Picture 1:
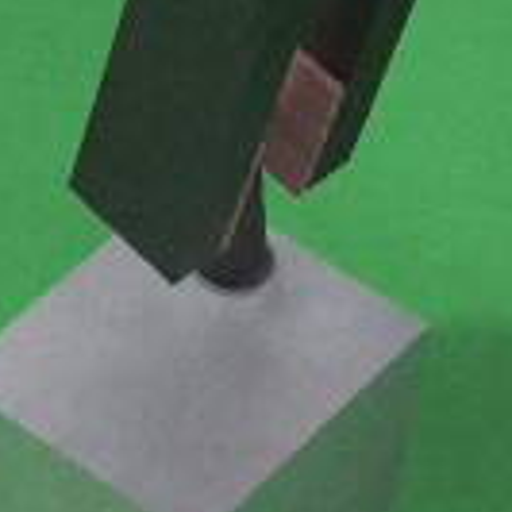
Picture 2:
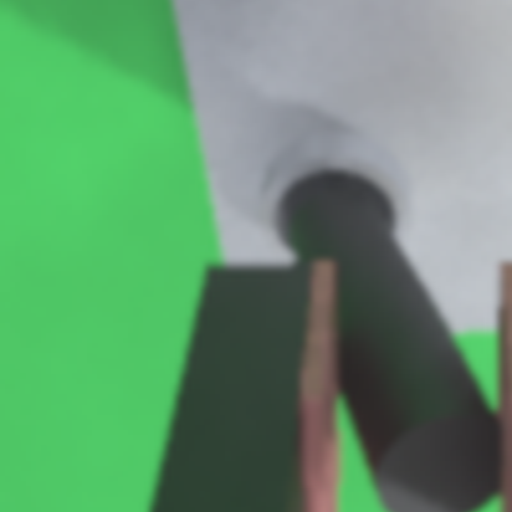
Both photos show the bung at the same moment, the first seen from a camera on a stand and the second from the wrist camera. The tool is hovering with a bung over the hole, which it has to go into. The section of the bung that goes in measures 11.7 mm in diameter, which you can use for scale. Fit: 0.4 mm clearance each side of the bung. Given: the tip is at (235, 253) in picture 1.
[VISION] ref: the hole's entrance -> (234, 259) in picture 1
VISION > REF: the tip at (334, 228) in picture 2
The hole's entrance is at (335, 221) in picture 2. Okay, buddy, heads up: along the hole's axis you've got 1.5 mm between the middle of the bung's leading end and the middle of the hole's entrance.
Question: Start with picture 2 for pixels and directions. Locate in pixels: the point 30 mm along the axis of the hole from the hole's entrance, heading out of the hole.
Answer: (324, 409)

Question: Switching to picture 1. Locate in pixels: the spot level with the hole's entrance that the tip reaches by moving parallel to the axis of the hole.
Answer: (234, 259)

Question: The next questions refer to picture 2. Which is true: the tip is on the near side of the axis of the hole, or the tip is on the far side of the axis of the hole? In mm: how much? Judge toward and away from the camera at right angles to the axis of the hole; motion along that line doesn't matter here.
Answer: 0.0 mm

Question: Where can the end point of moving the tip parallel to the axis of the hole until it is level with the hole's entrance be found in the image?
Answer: (335, 220)

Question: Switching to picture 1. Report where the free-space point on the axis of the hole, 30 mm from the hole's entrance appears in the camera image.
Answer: (252, 118)

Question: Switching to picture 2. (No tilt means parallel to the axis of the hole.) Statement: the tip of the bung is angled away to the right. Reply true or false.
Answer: false

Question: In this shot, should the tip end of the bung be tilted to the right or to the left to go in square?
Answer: It should be tilted to the right.

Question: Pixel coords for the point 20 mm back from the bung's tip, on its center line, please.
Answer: (387, 343)
